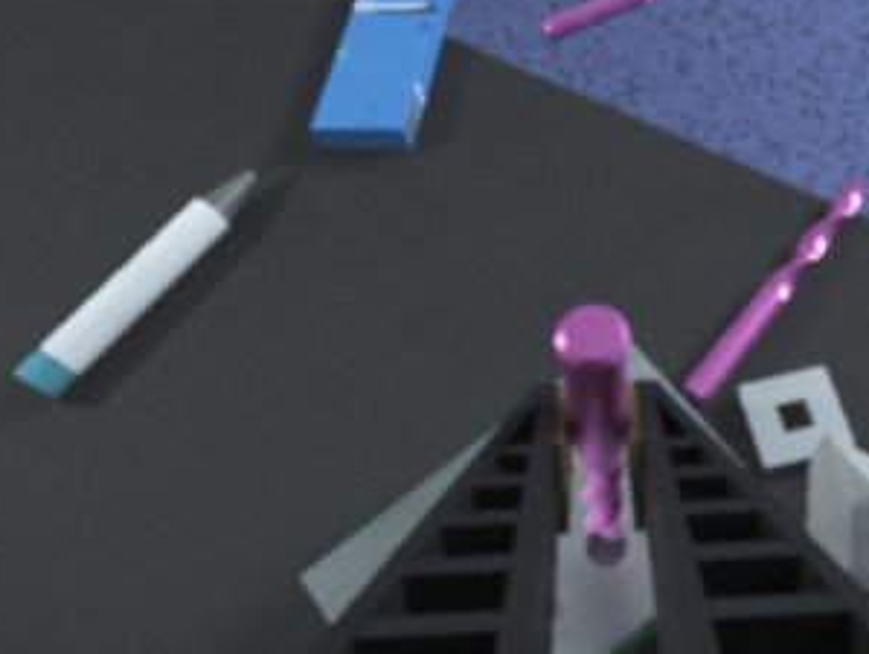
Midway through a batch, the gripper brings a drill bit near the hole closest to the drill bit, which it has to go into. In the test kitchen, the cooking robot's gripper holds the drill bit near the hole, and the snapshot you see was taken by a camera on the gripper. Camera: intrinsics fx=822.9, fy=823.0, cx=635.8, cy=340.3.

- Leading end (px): (603, 526)
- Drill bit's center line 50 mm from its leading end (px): (600, 463)
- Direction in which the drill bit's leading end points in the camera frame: [-0.02, 0.44, 0.90]
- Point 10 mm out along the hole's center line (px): (605, 538)

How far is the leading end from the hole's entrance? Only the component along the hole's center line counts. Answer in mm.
Hard to tell from nearly end-on: roughly 1 to 24 mm. A look from the side would help.
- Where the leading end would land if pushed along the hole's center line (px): (605, 537)
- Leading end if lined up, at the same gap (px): (605, 535)

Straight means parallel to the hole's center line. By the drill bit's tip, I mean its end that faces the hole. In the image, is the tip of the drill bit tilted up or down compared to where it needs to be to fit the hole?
down

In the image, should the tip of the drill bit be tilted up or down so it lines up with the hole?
up

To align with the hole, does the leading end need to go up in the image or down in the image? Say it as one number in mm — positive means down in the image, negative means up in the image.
2.0

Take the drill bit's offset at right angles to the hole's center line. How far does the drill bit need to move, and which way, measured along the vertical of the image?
2.0 mm toward the bottom
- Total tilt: 3°
